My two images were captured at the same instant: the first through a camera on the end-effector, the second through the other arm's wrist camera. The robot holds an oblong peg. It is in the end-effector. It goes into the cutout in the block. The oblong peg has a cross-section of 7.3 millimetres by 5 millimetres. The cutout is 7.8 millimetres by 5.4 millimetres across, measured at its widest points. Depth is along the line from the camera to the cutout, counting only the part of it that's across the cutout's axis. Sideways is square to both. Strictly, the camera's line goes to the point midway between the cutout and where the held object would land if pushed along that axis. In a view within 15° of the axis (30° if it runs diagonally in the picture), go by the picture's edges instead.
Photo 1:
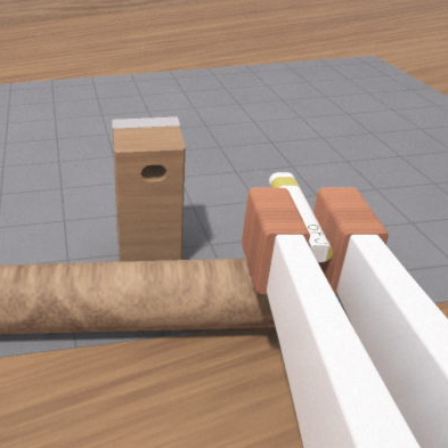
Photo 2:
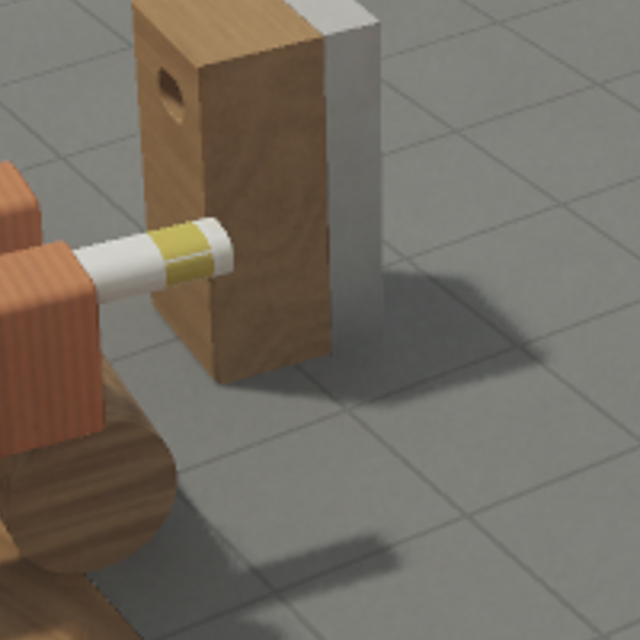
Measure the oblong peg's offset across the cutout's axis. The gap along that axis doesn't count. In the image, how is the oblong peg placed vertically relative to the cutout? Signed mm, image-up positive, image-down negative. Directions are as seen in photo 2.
-18.0 mm
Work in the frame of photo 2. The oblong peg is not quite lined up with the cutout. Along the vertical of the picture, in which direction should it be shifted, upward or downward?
Upward
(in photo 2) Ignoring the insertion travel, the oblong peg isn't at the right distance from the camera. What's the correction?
Move it farther from the camera.
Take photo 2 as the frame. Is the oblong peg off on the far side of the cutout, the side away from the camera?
No
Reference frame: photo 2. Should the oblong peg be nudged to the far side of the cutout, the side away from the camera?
Yes
